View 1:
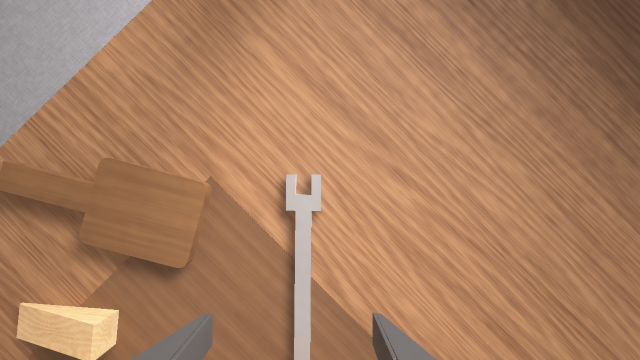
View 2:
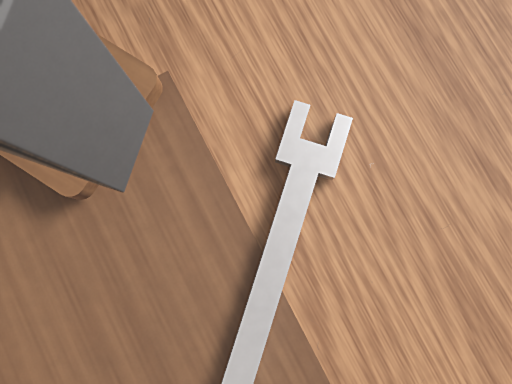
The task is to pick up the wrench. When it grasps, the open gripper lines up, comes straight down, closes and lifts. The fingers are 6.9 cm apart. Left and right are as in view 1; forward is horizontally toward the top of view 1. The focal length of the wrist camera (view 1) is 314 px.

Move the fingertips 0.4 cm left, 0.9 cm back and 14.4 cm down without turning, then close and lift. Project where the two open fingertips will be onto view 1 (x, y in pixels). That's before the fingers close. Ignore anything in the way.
(261, 264) and (338, 264)

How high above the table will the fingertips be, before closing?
1.6 cm

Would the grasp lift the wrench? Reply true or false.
false

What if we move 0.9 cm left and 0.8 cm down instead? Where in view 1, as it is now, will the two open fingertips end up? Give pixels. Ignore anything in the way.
(198, 320) and (349, 320)

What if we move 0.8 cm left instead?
(194, 328) and (353, 328)
